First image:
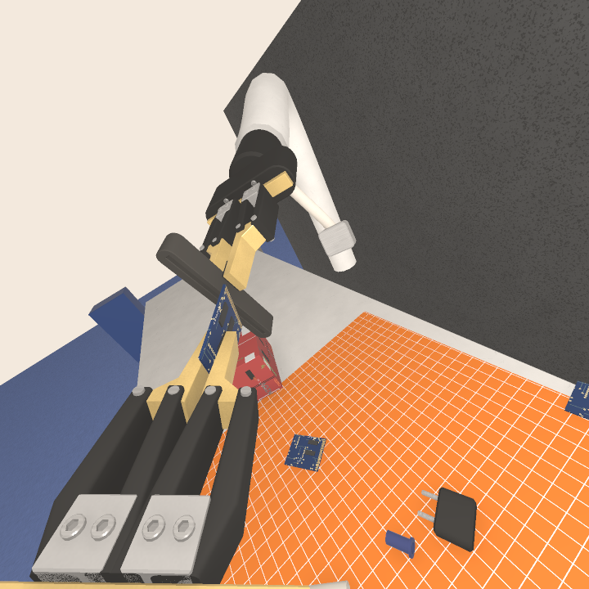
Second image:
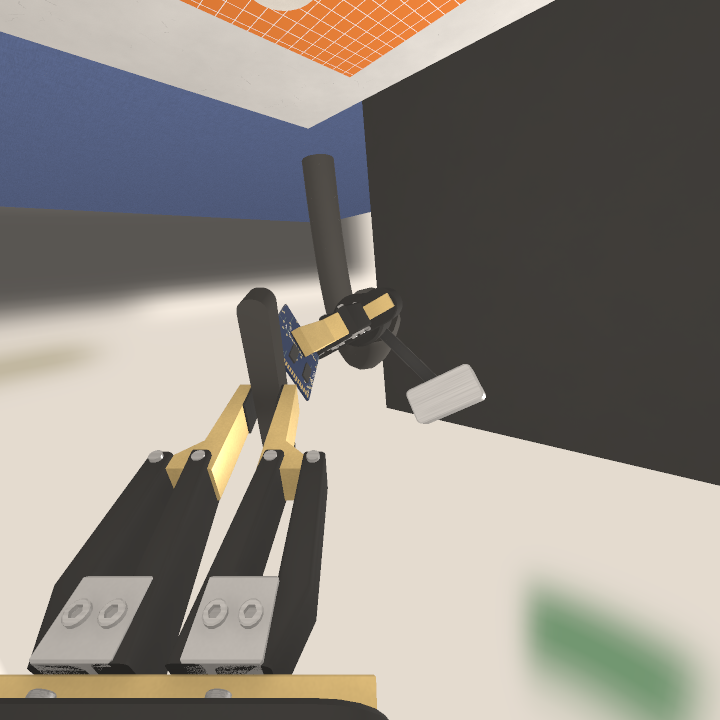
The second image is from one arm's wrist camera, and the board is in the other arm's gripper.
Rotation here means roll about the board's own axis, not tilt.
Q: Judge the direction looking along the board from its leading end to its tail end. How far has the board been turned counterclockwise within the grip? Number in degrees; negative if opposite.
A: -6

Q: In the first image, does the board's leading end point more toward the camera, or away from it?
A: Away

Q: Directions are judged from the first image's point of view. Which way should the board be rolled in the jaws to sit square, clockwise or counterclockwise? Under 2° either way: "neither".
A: Clockwise
